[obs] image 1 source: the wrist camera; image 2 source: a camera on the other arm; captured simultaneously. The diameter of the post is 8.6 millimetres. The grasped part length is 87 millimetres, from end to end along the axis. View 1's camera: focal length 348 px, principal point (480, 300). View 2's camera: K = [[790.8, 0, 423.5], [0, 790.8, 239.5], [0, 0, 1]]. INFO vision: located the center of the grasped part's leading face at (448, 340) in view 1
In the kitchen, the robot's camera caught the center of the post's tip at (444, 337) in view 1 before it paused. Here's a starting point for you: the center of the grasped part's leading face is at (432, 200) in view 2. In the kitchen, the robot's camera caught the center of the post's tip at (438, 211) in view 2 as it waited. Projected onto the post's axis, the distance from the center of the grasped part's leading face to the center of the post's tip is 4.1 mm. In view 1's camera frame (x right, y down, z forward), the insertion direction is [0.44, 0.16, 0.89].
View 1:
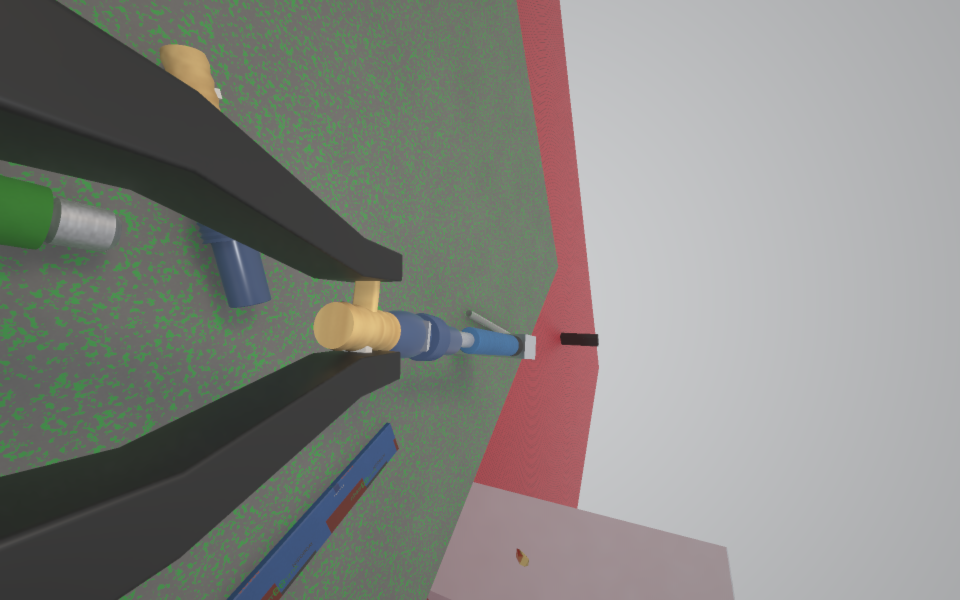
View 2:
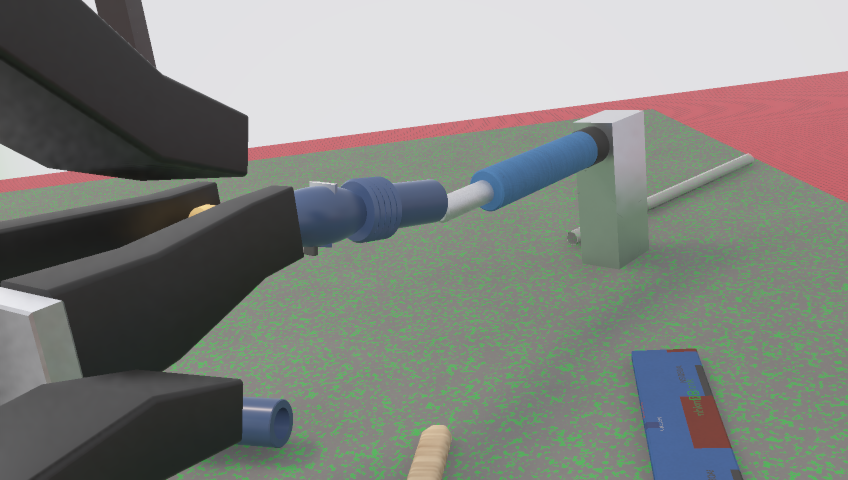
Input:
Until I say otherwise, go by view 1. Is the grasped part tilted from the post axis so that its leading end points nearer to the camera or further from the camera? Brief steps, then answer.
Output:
If it were straight, the grasped part would be seen about 31° from end-on
It's seen about 20° from end-on
Its tail end leans 31 - 20 = 11° nearer to the camera, so its leading end points further from the camera
=> further
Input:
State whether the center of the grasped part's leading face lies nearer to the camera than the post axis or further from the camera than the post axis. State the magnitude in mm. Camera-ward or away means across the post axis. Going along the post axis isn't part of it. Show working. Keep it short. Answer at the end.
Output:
View 1: leading end at (448, 340), post at (444, 337)
View 2: leading end at (432, 200), post at (438, 211)
Let g be the gap along the axis, d the offset away from view 1's camera, and s the offset downward in view 1
s ≈ 1.5 mm
In view 1 it looks -2.2 mm out along the axis: 0.53 g + 0.85 d - 0.01 s = -2.2
In view 2 it looks -4.0 mm across the axis (down is positive): 0.9 d + 0.43 s = -4.0
Solving: g = 4.2 mm, d = -5.2 mm
=> 5.2 mm nearer
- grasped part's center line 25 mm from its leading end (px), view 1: (428, 338)
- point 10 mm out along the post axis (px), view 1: (434, 336)
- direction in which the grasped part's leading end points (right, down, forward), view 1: [0.26, 0.16, 0.95]
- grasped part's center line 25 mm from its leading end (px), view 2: (377, 208)
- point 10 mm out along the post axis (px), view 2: (418, 220)
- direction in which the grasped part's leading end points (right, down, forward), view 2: [0.68, -0.12, 0.73]
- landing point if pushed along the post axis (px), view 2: (440, 197)
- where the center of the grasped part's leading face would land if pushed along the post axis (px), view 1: (453, 341)
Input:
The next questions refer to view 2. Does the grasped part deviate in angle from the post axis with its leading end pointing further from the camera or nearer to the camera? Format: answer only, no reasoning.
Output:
further
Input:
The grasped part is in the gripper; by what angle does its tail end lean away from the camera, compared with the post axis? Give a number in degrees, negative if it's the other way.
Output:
-4
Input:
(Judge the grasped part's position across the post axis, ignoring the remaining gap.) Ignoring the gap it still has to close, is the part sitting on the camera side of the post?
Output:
Yes
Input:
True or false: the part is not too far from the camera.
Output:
True
